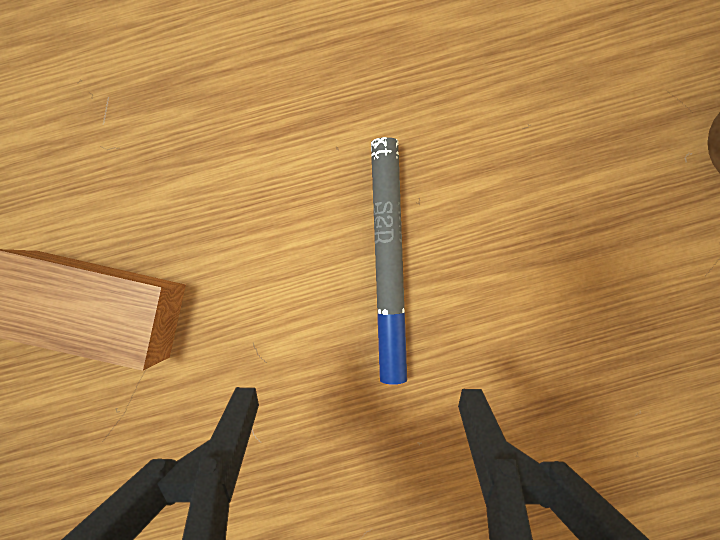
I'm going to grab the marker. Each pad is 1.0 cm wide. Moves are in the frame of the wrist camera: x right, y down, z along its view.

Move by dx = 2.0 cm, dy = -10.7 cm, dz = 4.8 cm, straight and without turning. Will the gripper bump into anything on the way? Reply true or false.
false

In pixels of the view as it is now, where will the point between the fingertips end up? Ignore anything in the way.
(397, 153)

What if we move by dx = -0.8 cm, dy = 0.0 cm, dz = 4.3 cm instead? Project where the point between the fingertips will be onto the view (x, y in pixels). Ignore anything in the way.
(342, 366)

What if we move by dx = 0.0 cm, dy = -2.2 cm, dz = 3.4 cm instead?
(358, 324)

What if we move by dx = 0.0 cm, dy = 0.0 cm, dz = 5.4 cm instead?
(359, 361)

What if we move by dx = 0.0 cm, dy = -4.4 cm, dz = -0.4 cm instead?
(358, 281)

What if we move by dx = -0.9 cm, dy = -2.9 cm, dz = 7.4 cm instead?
(343, 303)

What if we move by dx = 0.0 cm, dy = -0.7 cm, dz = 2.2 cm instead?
(358, 362)

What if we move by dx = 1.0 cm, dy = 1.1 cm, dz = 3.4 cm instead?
(380, 395)

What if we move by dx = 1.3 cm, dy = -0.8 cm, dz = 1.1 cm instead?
(389, 368)
